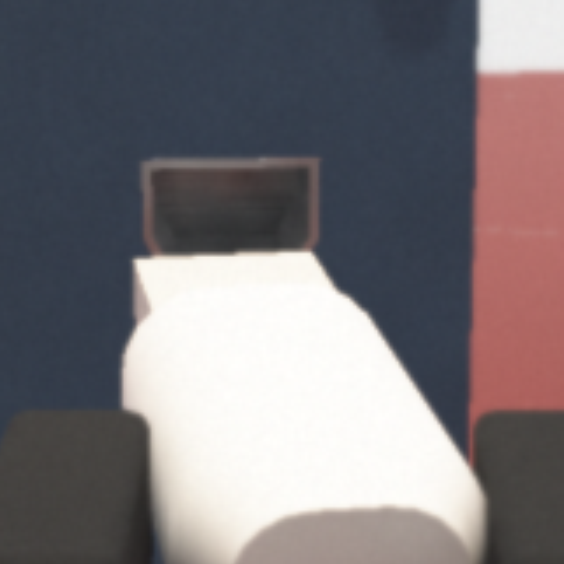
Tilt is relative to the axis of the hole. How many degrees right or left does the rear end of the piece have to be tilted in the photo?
5° left.
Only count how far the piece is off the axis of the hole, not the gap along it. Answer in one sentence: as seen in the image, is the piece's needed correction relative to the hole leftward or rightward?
Its needed correction is rightward.
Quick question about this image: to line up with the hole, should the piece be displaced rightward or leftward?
It should be displaced rightward.
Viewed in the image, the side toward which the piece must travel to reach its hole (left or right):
Right
